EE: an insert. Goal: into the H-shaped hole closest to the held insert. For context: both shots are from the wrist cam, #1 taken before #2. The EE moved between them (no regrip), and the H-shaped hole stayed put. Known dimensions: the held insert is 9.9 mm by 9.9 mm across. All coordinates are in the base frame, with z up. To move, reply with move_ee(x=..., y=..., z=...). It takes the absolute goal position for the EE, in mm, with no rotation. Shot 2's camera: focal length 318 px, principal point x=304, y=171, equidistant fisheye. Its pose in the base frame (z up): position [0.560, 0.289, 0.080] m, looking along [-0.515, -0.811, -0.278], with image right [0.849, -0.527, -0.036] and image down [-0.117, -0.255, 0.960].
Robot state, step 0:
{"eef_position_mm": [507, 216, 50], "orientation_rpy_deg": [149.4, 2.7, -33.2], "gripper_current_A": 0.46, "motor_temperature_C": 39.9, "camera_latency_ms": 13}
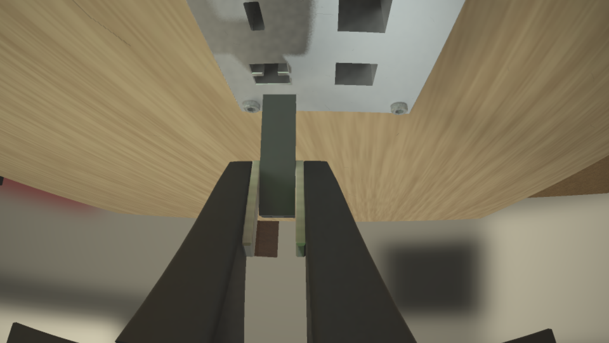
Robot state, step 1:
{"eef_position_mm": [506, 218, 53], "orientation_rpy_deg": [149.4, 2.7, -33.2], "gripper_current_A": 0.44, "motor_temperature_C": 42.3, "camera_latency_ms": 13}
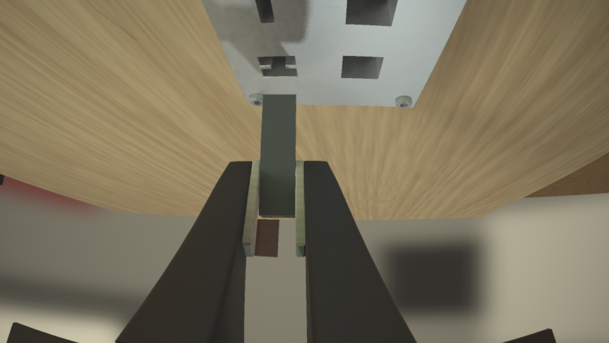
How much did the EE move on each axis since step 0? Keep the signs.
[-1, 2, 3]
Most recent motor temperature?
42.3 C
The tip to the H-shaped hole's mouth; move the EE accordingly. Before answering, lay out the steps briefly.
Now at [506, 218, 53]
Move by [1, 4, -10]
x: 506 + 1 = 507
y: 218 + 4 = 222
z: 53 - 10 = 43
Answer: move_ee(x=507, y=222, z=43)
